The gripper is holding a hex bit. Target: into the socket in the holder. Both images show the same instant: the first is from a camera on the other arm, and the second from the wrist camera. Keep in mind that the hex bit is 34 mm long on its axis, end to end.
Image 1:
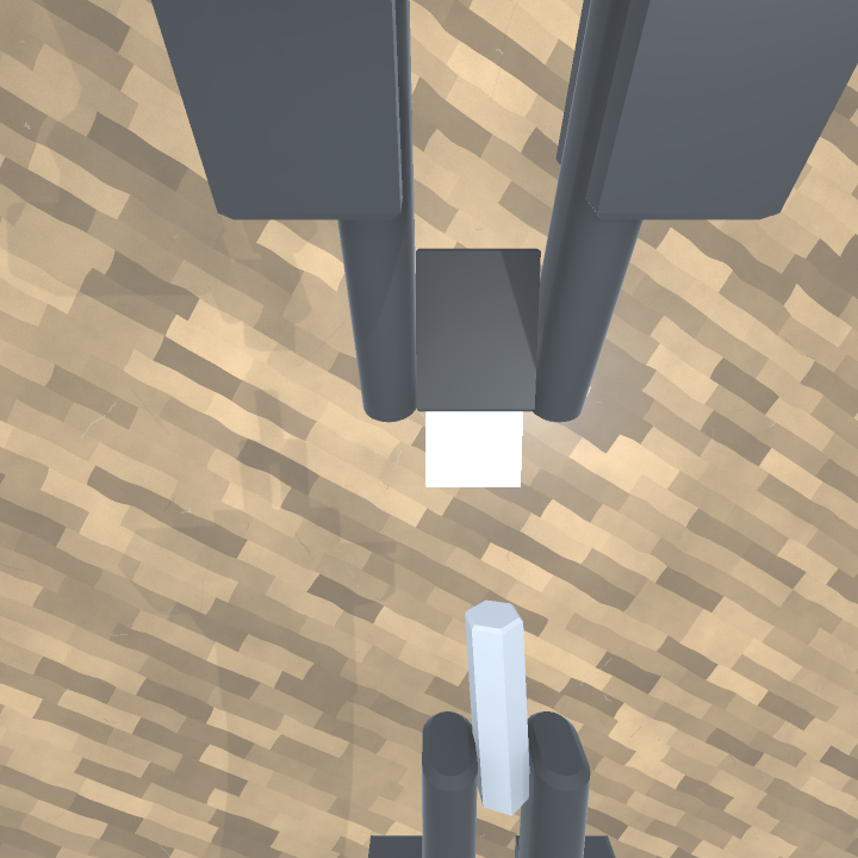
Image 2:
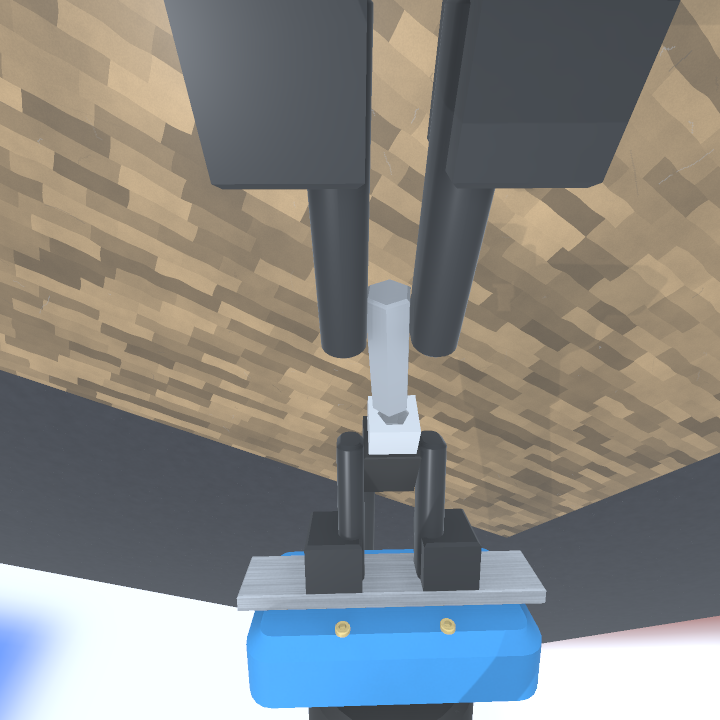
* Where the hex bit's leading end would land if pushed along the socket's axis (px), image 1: x=496, y=494
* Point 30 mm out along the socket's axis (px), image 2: x=401, y=343
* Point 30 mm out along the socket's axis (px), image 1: x=467, y=626
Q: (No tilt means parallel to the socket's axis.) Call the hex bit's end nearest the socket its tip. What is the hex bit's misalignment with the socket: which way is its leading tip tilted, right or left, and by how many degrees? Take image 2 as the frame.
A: Right, 4 degrees
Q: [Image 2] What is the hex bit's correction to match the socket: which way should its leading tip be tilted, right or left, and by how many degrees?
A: Left, 4 degrees
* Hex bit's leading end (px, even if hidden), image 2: x=390, y=402
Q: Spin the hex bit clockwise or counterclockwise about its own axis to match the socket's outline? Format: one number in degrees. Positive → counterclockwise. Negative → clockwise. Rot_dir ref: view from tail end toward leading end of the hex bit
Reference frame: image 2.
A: -21
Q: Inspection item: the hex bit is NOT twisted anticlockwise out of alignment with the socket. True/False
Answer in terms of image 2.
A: False
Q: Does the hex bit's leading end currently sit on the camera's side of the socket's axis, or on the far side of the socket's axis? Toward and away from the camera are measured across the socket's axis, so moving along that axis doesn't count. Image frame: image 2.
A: Camera's side
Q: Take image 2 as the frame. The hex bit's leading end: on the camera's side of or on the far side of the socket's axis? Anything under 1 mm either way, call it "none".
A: Camera's side
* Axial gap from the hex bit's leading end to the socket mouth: 20 mm
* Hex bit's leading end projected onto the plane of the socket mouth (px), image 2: x=386, y=444
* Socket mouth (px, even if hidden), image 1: x=469, y=475
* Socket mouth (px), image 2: x=393, y=413
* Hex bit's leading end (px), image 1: x=492, y=613
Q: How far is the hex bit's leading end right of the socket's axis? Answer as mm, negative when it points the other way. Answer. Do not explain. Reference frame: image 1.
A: 4
